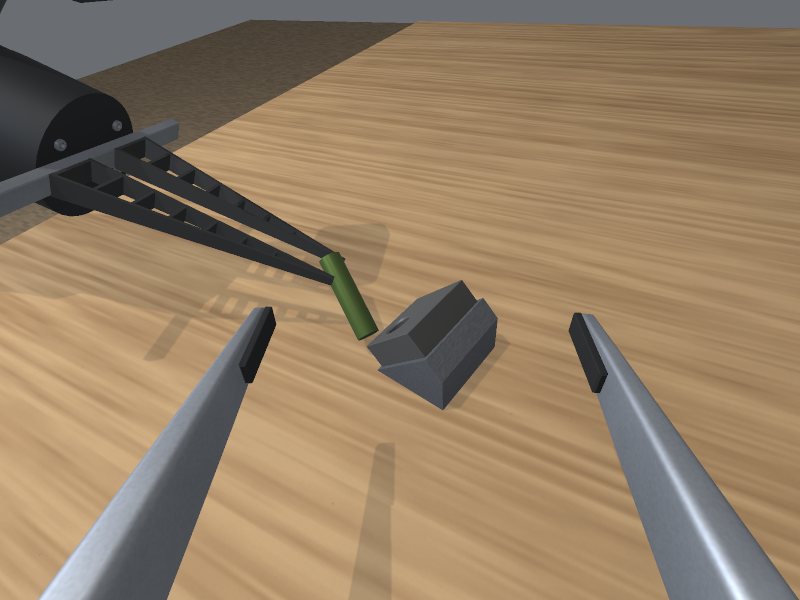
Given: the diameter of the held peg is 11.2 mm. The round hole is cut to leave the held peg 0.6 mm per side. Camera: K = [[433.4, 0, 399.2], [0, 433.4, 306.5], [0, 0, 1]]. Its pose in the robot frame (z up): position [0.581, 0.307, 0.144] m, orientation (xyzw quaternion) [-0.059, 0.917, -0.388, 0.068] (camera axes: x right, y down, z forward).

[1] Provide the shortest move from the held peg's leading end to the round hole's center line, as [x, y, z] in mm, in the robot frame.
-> [-13.4, -1.6, 10.4]
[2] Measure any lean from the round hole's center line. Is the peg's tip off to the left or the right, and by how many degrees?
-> The left, 10°
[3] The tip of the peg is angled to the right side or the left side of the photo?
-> It is angled to the left side.
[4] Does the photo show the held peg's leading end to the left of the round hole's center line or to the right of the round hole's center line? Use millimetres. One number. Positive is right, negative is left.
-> -14.2
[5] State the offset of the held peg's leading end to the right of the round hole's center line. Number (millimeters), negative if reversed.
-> -14.2
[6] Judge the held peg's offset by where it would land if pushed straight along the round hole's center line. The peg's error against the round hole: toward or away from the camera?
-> Away
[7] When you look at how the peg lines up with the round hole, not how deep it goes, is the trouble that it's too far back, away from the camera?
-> Yes
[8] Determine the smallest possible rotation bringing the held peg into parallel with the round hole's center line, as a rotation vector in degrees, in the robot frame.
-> [-15, -2, 12]
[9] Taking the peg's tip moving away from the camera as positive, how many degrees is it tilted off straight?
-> -17°
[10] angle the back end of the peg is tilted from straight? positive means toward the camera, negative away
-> -17°
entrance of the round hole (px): (398, 324)
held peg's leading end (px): (368, 335)
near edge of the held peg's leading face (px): (367, 334)
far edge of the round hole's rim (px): (396, 322)
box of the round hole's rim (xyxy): [387, 316, 408, 332]
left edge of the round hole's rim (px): (387, 332)
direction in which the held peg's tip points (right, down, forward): [0.46, 0.88, -0.14]
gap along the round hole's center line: 2.9 mm
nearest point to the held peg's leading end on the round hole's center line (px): (394, 319)
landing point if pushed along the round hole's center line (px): (372, 340)
